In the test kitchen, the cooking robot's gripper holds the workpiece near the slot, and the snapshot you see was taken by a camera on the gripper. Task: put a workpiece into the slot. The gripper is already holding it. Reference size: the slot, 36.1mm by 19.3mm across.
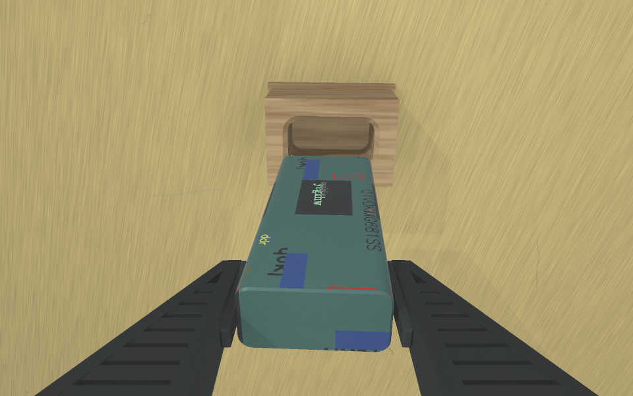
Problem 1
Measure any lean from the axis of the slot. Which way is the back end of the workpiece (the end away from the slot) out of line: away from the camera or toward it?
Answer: Away from the camera
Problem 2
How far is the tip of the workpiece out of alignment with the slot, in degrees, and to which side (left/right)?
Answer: 2 degrees, right
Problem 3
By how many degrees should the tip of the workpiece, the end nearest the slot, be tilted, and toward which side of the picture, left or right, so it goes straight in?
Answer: 2° to the left
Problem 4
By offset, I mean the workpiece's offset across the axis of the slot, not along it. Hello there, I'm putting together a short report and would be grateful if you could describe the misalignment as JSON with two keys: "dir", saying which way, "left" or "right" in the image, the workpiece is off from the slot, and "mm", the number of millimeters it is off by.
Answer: {"dir": "left", "mm": 1.9}
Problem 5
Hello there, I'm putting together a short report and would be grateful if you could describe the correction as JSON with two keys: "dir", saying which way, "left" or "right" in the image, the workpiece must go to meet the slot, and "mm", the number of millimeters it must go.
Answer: {"dir": "right", "mm": 1.9}
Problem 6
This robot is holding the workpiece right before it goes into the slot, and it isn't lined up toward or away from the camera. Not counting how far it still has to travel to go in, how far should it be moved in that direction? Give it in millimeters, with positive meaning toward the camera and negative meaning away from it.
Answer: +5.4 mm
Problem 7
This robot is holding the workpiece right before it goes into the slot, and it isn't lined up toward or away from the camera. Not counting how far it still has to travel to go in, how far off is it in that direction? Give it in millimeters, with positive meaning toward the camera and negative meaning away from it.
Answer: -5.4 mm
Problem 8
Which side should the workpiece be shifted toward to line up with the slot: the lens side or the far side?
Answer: the lens side
